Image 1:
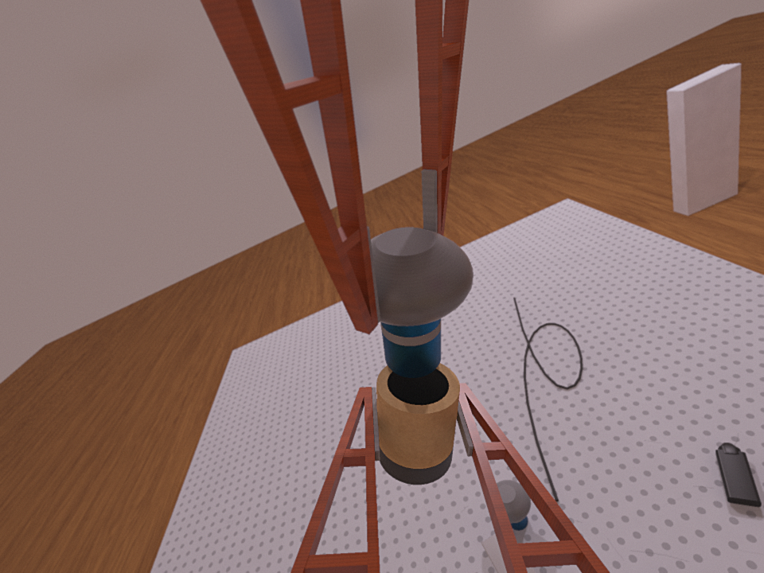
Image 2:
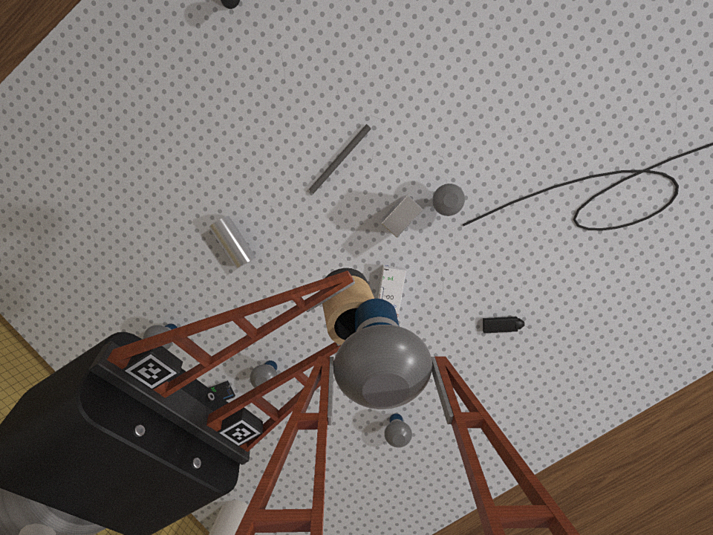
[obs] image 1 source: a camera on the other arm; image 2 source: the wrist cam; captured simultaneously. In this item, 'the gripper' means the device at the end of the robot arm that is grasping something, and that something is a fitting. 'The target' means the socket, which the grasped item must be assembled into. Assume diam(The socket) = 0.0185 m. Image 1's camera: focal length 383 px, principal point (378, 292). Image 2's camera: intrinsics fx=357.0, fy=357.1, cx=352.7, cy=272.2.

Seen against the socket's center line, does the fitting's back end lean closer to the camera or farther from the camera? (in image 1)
Closer
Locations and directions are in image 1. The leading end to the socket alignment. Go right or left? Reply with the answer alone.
Right
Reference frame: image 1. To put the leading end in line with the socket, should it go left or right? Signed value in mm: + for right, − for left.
1.8
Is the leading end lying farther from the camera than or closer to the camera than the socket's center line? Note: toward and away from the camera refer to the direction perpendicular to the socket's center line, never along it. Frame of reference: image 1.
Farther
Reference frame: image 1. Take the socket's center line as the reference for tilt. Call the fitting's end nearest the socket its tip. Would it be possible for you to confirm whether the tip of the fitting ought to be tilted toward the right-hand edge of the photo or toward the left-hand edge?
It ought to be tilted toward the left-hand edge.
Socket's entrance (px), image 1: (417, 382)
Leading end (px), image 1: (413, 357)
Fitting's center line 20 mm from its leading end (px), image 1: (409, 308)
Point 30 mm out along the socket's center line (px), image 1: (422, 294)
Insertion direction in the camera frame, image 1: [0.01, 0.89, 0.46]
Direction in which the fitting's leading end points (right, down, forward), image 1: [0.10, 0.81, 0.57]
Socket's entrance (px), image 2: (355, 325)
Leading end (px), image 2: (375, 314)
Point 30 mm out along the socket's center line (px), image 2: (370, 375)
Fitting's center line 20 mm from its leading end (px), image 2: (379, 345)
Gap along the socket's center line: 1.5 mm
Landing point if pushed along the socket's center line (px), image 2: (374, 312)
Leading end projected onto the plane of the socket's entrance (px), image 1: (412, 361)
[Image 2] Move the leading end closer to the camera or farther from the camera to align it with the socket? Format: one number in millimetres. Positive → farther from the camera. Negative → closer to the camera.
2.9
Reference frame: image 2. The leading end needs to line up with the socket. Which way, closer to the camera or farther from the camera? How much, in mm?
2.9 mm farther
